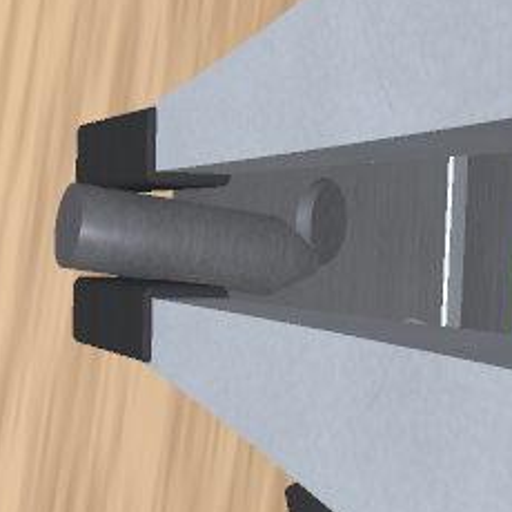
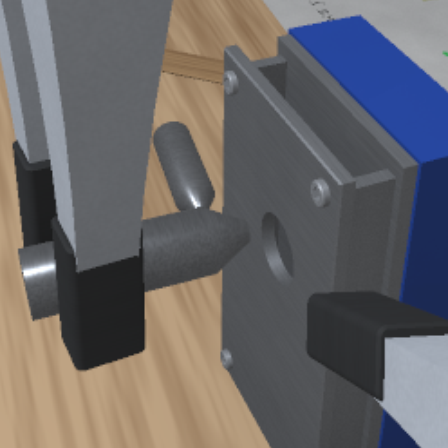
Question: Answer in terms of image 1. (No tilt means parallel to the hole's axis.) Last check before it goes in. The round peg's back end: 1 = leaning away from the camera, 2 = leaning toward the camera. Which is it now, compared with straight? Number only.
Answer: 1
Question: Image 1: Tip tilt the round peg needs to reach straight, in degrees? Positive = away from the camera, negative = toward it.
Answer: +2°
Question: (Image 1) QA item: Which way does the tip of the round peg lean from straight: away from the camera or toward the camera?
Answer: The tip leans 2° toward the camera.
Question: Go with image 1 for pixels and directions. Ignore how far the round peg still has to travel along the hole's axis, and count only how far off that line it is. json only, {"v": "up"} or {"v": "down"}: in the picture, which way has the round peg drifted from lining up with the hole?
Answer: {"v": "down"}
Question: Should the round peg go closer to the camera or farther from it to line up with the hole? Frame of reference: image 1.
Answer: Farther
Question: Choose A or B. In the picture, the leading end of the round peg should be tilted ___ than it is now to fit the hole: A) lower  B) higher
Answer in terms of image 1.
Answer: B
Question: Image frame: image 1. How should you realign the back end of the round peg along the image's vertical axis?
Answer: Tilt it down
